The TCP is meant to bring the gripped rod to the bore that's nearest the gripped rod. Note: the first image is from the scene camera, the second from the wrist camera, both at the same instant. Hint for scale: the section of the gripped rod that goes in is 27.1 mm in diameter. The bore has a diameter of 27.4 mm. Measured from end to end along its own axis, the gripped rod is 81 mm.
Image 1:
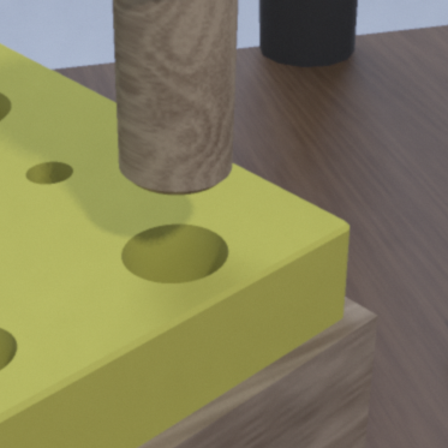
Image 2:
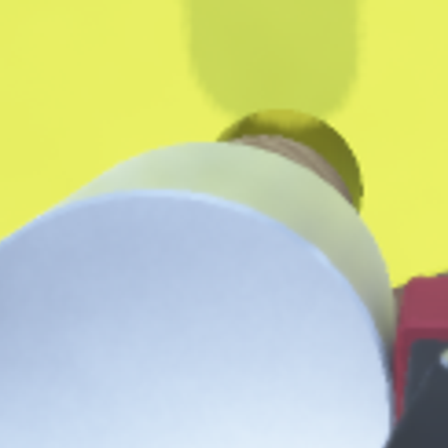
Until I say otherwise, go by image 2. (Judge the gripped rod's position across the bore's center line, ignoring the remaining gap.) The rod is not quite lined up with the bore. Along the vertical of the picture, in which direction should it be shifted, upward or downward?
Upward

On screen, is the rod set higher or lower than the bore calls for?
lower

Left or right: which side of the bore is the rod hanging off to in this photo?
right

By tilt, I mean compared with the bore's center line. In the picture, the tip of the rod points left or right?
left
